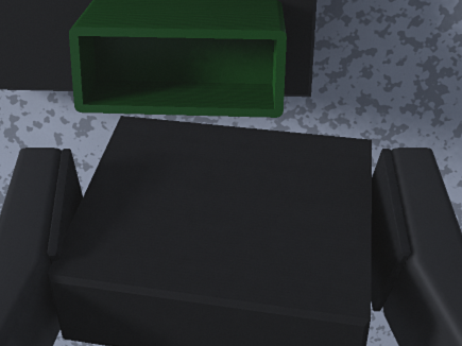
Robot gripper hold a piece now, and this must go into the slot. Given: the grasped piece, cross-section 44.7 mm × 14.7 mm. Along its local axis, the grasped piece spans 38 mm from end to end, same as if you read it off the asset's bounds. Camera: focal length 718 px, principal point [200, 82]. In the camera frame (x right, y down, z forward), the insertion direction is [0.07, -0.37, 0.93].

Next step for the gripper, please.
Tilt the piece's back end 5.6 deg to the right and 14.5 deg toward the viewer, pivoting on its leading end. Shift the piece 16.3 mm to the left and 4.4 mm away from the viewer. Then guide it straight in.
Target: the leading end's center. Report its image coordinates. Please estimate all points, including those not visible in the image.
[243, 156]
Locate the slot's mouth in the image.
[177, 73]
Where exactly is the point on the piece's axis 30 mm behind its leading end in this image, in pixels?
[213, 286]
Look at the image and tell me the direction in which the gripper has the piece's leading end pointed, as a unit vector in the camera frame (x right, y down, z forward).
[0.19, -0.57, 0.80]
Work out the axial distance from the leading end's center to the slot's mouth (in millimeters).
47.0 mm
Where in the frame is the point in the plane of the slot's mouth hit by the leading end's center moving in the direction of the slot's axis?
[245, 66]
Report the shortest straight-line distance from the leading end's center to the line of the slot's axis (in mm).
16.8 mm
